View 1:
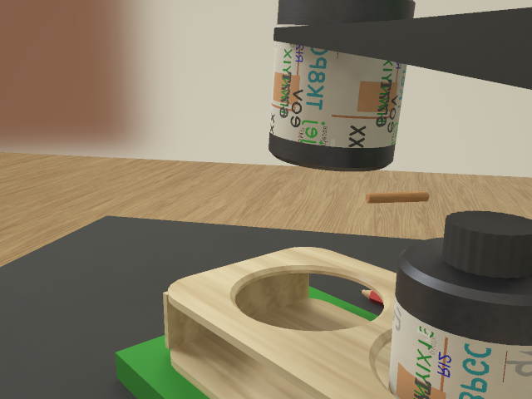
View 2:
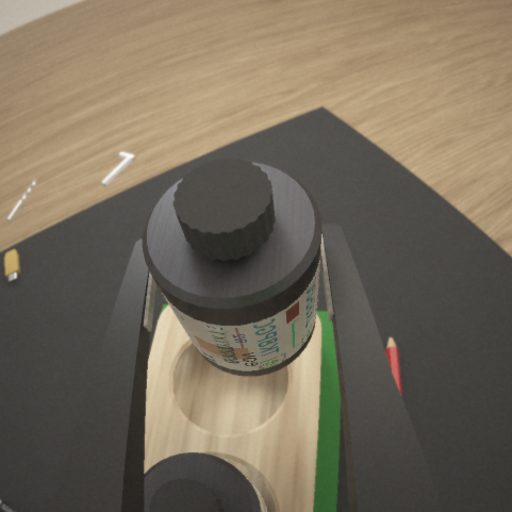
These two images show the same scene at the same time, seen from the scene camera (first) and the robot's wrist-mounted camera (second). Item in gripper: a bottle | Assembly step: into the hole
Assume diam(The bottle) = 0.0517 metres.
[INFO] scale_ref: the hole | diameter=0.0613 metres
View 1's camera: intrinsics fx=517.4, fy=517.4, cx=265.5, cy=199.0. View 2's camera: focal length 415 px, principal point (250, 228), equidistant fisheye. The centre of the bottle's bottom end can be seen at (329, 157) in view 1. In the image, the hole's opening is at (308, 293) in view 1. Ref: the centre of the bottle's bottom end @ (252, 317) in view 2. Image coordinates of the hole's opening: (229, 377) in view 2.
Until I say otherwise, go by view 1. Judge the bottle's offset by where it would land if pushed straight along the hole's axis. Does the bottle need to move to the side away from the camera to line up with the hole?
No
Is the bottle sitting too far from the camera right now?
Yes
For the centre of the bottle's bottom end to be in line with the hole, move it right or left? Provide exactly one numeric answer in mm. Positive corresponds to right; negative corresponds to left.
-6.8
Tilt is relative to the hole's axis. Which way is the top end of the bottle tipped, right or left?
It's tipped right.
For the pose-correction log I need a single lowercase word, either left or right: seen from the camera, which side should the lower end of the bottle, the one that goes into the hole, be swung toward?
right
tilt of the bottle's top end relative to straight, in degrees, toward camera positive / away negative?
+3°
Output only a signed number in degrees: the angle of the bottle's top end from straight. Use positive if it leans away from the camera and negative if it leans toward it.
-3
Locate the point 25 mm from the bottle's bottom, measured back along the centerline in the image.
(336, 97)
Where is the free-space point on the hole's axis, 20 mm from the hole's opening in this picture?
(310, 247)
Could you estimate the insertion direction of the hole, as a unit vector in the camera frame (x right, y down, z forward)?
[-0.01, 0.97, 0.23]
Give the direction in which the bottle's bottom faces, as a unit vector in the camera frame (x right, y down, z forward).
[-0.07, 0.95, 0.29]
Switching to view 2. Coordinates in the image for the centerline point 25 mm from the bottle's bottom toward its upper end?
(244, 288)
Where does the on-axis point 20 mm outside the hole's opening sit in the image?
(222, 361)
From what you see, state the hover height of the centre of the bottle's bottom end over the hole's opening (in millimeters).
54.1 mm
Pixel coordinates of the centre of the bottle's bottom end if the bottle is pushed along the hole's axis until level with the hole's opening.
(262, 367)
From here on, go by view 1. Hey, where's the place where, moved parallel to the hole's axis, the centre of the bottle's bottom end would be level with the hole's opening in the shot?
(325, 278)
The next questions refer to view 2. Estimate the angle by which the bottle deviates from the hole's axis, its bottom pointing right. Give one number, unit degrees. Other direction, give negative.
1
